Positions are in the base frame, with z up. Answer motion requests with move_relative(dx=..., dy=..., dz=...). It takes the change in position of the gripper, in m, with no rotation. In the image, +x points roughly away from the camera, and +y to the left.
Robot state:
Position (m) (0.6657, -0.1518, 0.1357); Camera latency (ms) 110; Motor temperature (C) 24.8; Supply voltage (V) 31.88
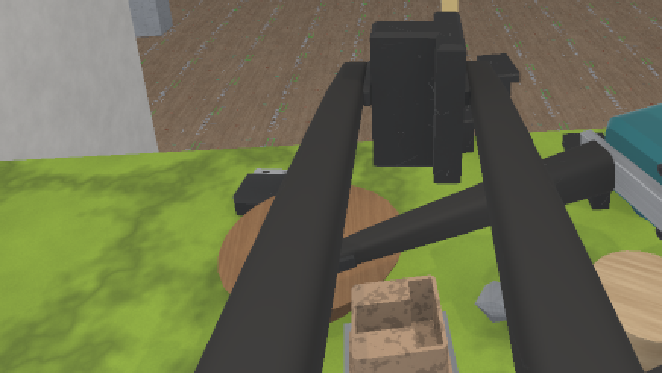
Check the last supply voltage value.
31.88 V
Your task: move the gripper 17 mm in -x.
move_relative(dx=-0.0170, dy=0.0000, dz=0.0000)
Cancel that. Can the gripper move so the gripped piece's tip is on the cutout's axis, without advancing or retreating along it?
move_relative(dx=-0.0082, dy=0.0082, dz=0.0000)
